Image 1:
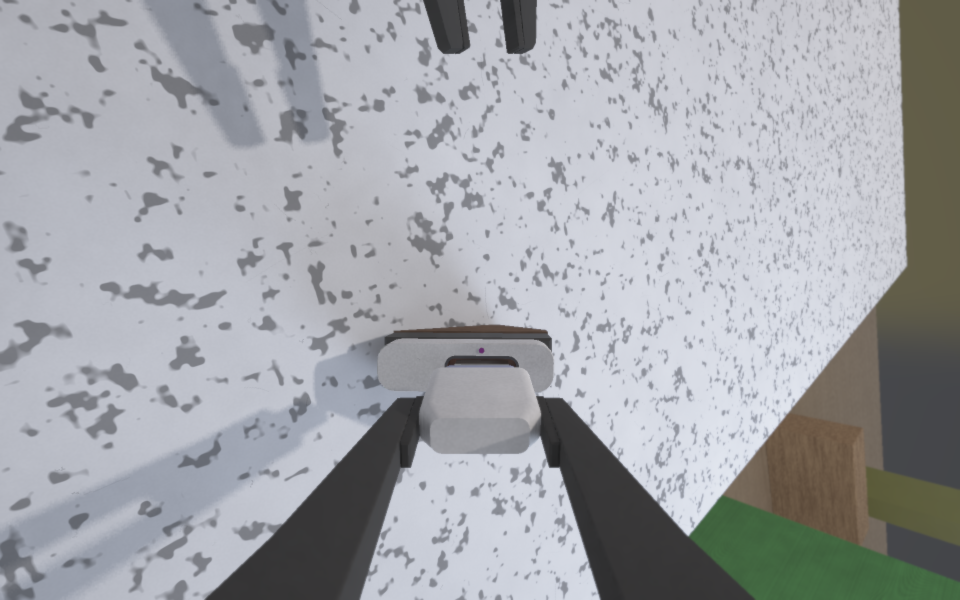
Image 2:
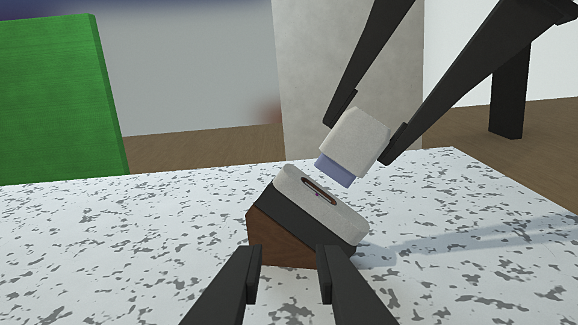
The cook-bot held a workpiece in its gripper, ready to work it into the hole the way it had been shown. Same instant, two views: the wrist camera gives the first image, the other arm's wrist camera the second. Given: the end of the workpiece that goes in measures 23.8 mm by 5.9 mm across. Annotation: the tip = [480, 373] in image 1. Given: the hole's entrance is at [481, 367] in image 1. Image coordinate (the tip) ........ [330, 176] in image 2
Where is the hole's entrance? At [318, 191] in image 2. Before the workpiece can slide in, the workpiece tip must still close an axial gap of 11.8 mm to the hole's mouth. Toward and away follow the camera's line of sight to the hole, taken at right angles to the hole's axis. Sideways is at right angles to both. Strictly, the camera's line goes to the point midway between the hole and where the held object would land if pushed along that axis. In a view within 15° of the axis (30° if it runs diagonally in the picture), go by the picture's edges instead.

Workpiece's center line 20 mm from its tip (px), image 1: [480, 399]
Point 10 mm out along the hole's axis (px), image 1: [480, 373]
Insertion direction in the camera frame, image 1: [0.04, -0.03, 1.00]
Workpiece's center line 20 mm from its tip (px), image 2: [351, 148]
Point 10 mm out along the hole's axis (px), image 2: [328, 178]
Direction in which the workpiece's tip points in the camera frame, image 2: [-0.54, 0.80, 0.25]
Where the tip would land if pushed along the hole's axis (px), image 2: [318, 191]
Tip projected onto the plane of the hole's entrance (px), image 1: [481, 367]

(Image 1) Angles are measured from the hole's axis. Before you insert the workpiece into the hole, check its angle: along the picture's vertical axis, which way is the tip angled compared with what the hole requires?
Up

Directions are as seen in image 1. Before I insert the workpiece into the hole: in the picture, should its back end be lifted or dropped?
Lifted

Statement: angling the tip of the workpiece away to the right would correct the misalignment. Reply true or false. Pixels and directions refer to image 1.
true

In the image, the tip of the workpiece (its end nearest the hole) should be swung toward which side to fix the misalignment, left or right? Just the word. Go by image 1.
right

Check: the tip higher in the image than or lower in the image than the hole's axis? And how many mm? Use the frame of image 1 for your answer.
0.1 mm higher

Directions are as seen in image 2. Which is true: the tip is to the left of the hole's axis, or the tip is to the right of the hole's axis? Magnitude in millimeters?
0.1 mm right
